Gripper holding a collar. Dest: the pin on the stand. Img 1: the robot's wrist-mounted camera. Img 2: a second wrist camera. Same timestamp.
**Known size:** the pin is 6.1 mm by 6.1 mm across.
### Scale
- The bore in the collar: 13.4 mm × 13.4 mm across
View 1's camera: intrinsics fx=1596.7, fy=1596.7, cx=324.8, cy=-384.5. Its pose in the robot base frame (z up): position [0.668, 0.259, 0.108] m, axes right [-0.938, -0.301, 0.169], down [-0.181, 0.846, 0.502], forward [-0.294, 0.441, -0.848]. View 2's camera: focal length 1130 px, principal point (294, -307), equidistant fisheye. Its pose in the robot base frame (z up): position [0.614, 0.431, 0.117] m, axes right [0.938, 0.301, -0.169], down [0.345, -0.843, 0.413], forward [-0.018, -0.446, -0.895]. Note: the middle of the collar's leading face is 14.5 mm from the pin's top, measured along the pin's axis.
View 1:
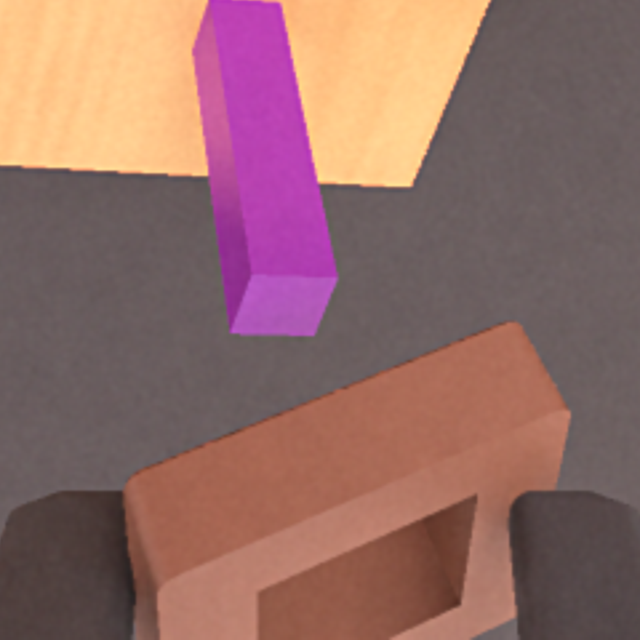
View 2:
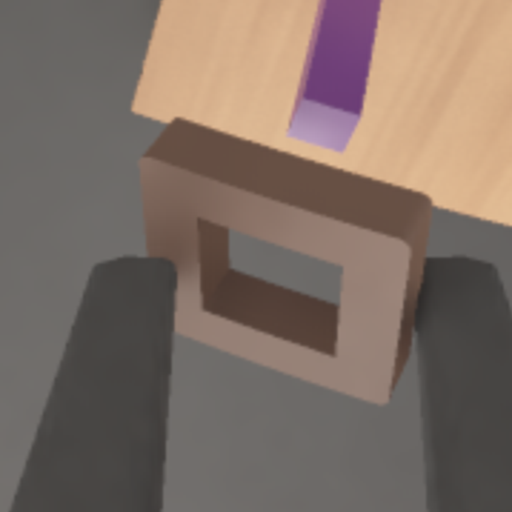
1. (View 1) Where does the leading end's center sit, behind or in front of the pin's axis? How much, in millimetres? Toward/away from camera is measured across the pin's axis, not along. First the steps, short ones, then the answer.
View 1: leading end at (324, 500), pin at (283, 305)
View 2: leading end at (295, 245), pin at (323, 126)
Let g be the gap along the axis, d the offset away from view 1's camera, and s the offset to the right in view 1
s ≈ 0.5 mm
In view 1 it looks 11.0 mm out along the axis: 0.81 g + 0.58 d = 11.0
In view 2 it looks 11.5 mm out along the axis: 0.73 g - 0.66 d + 0.15 s = 11.5
Solving: g = 14.5 mm, d = -1.3 mm
Answer: In front, 1.3 mm
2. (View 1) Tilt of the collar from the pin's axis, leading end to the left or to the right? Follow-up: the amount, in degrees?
Left, 13°
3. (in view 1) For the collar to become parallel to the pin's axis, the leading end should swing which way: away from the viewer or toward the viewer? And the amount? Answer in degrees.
Away, 6°
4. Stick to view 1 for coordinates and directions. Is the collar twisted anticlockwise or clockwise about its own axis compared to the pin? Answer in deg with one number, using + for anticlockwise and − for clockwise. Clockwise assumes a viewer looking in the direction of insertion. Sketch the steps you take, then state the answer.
Across its leading end, its midline runs from (130, 584) to (502, 423)
Matched to the pin, that would run from (135, 553) to (491, 454)
So it's rolled about 16° anticlockwise
Answer: 16
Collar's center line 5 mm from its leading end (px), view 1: (358, 582)
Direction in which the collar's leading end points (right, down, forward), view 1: [-0.40, -0.53, 0.75]
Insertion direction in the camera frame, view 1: [-0.17, -0.50, 0.85]
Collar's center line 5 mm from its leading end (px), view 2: (272, 282)
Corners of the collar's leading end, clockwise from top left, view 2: (171, 112), (435, 193), (409, 361), (181, 283)
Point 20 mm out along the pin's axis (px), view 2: (288, 285)
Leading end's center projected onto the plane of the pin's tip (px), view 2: (319, 134)
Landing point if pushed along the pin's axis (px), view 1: (288, 292)
